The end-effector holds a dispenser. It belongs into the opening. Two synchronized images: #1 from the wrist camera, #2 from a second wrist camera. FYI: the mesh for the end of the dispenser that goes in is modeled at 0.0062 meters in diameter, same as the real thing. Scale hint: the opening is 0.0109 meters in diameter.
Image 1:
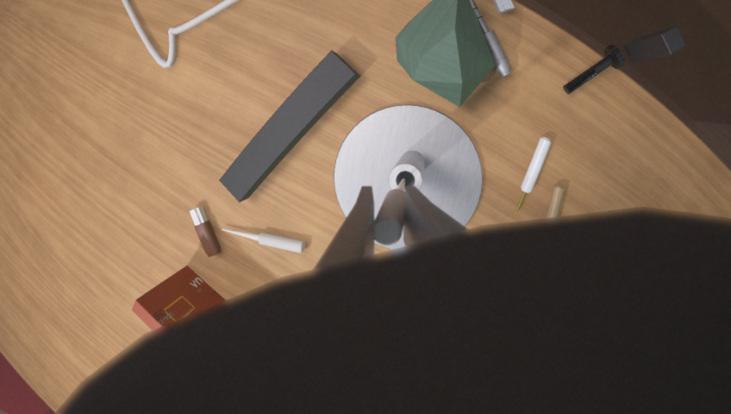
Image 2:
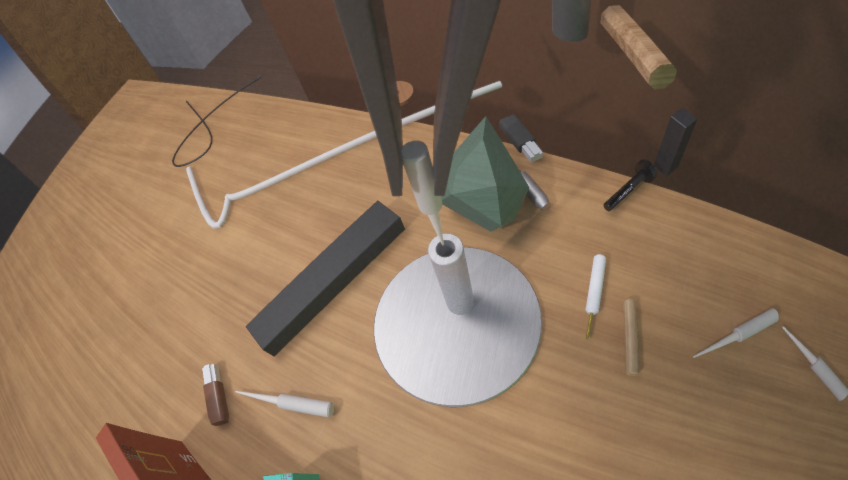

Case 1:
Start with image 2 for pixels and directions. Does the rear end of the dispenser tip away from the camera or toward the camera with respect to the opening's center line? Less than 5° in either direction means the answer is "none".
none
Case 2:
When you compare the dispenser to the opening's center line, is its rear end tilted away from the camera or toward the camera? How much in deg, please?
Toward, 3.2°
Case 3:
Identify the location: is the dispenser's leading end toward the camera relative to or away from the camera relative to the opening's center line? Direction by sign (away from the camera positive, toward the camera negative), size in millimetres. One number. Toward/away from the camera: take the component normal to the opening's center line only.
1.1
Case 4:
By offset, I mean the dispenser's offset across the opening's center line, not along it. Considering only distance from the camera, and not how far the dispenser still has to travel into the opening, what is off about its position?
It is too far from the camera
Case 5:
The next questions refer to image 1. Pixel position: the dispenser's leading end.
(403, 179)
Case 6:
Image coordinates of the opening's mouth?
(405, 180)
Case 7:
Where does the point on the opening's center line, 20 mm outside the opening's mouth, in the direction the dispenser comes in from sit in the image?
(402, 187)
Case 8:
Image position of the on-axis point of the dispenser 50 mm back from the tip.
(394, 206)
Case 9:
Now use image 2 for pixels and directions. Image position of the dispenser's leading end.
(443, 244)
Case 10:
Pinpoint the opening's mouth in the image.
(445, 248)
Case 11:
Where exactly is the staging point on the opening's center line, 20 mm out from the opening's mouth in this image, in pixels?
(439, 229)
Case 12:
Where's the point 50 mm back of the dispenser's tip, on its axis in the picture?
(426, 193)
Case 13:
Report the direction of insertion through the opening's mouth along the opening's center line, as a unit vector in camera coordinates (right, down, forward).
[0.18, 0.50, 0.85]
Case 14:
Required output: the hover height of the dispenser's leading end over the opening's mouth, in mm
3.2 mm
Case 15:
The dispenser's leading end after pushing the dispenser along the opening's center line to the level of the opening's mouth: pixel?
(443, 247)
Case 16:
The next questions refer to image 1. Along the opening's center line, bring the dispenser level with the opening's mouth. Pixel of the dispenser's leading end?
(404, 178)
